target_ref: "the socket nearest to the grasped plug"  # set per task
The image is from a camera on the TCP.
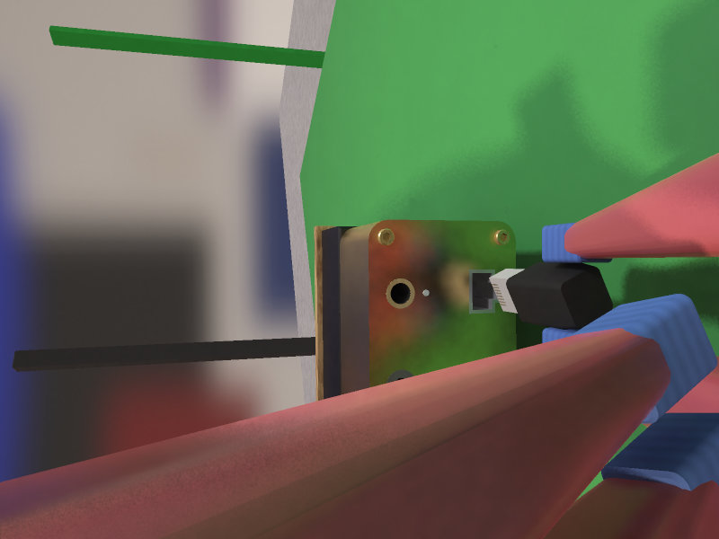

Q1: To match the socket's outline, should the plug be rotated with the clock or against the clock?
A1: with
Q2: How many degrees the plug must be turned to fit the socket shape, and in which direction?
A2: 25° clockwise
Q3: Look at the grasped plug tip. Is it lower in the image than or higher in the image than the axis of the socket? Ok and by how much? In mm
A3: Higher, 1 mm
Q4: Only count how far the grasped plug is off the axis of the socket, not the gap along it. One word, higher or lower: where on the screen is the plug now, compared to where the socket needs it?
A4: higher
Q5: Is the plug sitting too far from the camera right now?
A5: Yes
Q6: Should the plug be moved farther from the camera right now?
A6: No
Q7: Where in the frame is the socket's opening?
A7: (482, 291)
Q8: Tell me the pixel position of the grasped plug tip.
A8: (504, 289)
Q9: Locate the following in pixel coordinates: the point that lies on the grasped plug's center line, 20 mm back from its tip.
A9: (541, 293)
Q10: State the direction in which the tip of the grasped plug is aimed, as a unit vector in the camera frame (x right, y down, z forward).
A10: [-0.26, -0.01, 0.97]
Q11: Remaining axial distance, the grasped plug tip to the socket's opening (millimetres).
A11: 9 mm
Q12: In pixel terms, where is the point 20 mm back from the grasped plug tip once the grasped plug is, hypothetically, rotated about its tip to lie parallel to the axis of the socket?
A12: (541, 293)
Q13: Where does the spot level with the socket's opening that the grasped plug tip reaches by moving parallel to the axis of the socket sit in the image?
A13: (489, 288)
